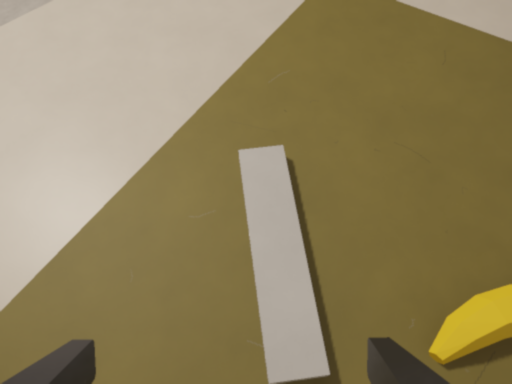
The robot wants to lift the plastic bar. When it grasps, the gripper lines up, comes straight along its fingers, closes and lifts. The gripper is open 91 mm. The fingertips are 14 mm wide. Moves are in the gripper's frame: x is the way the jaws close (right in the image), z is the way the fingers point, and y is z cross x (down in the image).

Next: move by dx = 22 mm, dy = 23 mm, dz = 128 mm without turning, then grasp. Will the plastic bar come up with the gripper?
Yes.

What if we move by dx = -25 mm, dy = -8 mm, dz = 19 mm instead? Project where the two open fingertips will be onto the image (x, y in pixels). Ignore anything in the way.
(50, 312) and (288, 310)

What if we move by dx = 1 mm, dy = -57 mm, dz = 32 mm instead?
(123, 182) and (347, 180)
